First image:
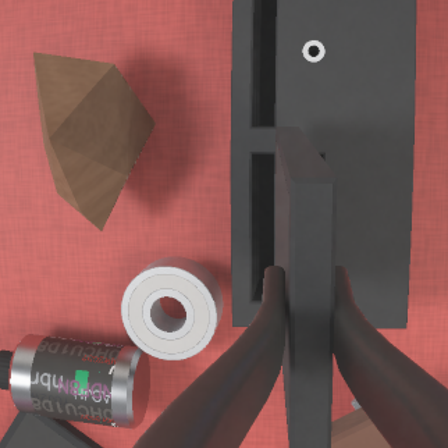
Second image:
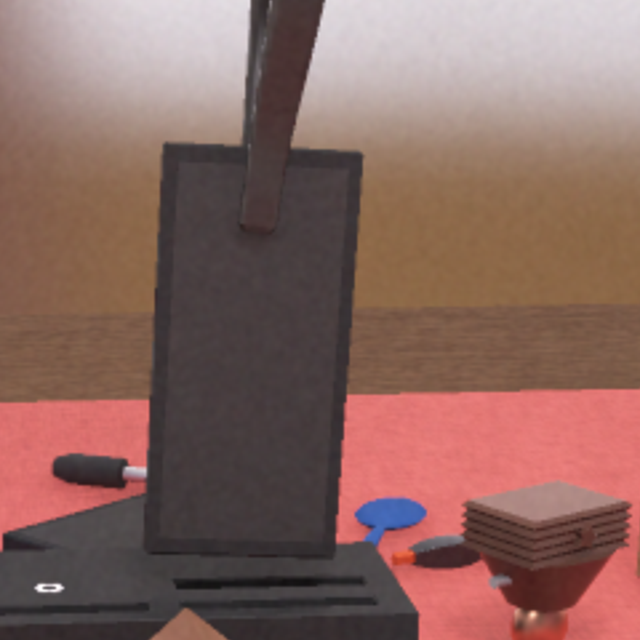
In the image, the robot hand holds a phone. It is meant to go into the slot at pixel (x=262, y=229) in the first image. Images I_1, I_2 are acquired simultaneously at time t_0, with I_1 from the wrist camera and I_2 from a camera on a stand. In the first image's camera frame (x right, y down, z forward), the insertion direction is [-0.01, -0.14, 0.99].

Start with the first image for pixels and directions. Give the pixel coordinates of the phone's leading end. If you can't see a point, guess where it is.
(286, 205)
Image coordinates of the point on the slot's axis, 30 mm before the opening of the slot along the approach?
(255, 245)
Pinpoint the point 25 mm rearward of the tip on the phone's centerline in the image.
(289, 221)
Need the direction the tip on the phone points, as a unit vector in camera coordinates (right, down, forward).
[-0.09, -0.20, 0.98]
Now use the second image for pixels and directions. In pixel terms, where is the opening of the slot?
(279, 601)
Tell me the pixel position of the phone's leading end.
(238, 554)
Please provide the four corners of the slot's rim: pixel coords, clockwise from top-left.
(180, 599), (372, 594), (377, 603), (183, 609)
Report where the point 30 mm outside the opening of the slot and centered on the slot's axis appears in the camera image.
(281, 500)
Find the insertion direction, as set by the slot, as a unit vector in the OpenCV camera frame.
[0.00, 0.96, 0.30]
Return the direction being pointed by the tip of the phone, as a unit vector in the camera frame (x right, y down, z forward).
[-0.05, 0.98, 0.21]
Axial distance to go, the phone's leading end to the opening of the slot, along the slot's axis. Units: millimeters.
12 mm
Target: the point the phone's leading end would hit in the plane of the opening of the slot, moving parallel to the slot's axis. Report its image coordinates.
(237, 592)
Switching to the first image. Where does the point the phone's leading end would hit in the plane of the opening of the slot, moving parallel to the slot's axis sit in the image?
(287, 201)
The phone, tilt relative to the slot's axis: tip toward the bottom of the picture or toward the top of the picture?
Up
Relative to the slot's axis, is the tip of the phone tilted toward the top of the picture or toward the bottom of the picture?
Up
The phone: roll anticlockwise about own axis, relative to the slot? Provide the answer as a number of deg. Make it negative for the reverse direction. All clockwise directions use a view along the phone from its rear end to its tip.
0
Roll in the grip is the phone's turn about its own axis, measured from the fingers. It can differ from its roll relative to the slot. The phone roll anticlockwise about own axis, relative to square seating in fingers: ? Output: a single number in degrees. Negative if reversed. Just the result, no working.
0
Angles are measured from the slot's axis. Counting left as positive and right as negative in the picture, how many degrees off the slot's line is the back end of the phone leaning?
-5°
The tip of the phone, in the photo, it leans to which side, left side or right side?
left
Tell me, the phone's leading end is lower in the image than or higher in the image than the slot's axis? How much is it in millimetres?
10 mm higher
